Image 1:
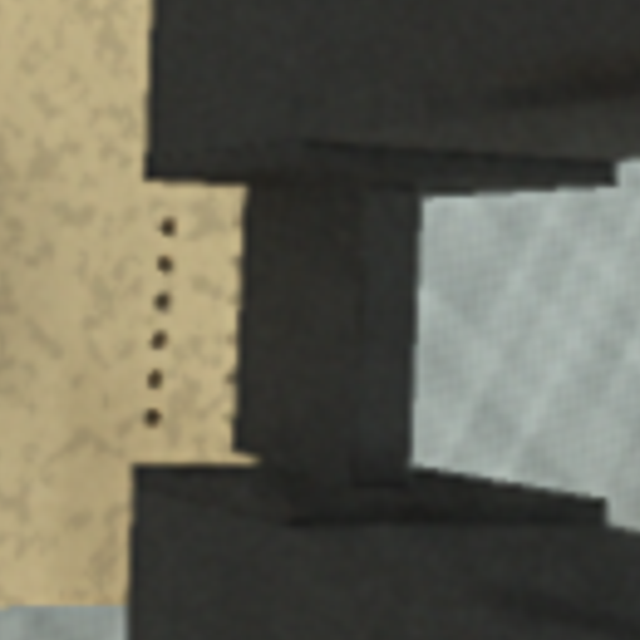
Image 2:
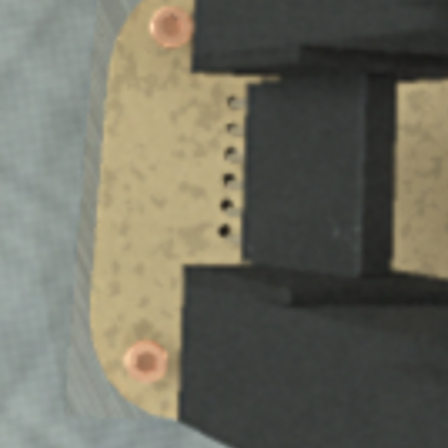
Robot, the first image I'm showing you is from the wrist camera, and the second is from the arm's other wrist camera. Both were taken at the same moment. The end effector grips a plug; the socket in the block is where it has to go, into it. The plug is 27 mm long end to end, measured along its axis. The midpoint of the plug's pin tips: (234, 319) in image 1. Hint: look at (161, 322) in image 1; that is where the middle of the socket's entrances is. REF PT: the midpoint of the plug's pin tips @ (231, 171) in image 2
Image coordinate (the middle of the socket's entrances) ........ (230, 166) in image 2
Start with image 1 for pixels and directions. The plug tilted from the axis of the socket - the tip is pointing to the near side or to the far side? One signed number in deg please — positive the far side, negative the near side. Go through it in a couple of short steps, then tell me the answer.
If it were straight, the plug would be seen about 38° from end-on
It's seen about 18° from end-on
Its back end leans 38 - 18 = 20° to the near side, so its tip points to the far side
So: 20
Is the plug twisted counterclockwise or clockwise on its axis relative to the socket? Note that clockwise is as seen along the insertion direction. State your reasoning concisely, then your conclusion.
Across its tip, its midline runs from (229, 423) to (239, 216)
Matched to the socket, that would run from (225, 423) to (243, 216)
So it's rolled about 2° counterclockwise
So: Counterclockwise
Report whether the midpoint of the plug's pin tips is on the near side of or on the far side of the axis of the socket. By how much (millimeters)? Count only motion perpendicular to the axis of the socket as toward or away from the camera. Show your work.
Tip at (234, 319), socket at (161, 322)
Gap along the axis ≈ 7.2 mm
Pushed straight in, it lands at (169, 313)
Its miss has a component of 7.3 px to the far side
Scale that way ≈ 12.06 px/mm
Offset = 7.3 / 12.06 = 0.6 mm
So: Far side, 0.6 mm
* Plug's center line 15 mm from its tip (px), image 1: (314, 328)
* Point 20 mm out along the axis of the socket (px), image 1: (356, 342)
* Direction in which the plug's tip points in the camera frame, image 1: [-0.32, 0.02, 0.95]
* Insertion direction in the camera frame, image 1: [-0.61, -0.02, 0.79]
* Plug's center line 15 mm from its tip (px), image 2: (308, 173)
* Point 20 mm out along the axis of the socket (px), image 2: (256, 162)
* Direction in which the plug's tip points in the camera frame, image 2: [-0.46, 0.04, 0.89]
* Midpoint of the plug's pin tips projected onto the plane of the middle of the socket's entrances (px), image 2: (223, 172)
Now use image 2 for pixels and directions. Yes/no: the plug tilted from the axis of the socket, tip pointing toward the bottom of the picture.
No
